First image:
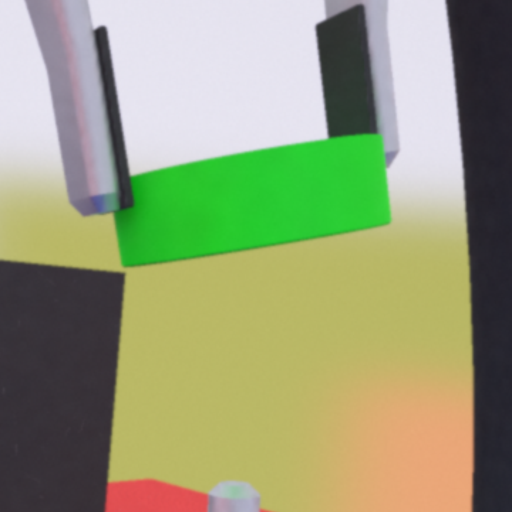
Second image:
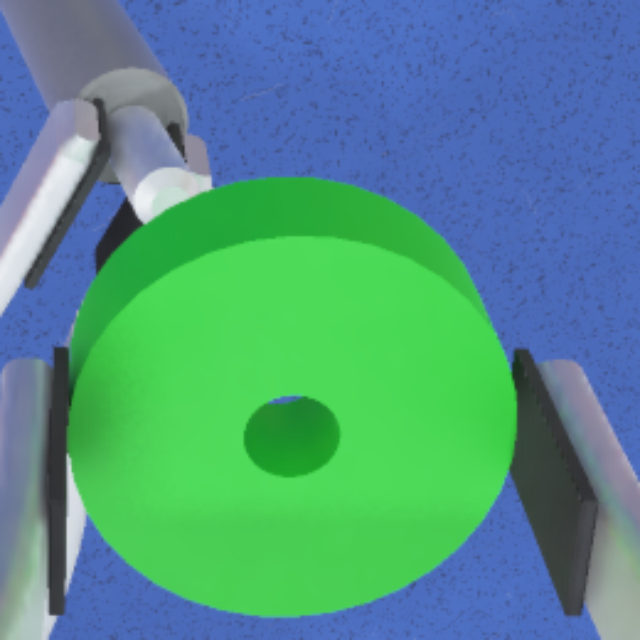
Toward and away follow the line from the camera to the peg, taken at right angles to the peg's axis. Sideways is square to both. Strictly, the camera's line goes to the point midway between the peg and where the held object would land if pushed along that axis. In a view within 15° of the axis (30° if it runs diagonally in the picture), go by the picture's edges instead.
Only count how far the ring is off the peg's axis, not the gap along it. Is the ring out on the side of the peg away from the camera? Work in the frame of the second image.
Yes

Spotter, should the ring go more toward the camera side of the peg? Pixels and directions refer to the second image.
Yes

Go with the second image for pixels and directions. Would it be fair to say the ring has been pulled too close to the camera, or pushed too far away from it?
pushed

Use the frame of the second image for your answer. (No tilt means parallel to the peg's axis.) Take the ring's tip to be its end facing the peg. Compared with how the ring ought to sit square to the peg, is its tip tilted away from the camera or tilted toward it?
Away from the camera

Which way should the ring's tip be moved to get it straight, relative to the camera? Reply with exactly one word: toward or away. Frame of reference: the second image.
toward

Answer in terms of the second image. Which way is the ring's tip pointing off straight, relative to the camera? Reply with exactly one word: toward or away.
away

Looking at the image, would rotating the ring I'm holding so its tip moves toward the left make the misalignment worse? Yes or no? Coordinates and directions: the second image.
No

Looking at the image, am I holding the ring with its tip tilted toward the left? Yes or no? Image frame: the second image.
No

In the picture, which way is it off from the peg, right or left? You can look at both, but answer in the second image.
right
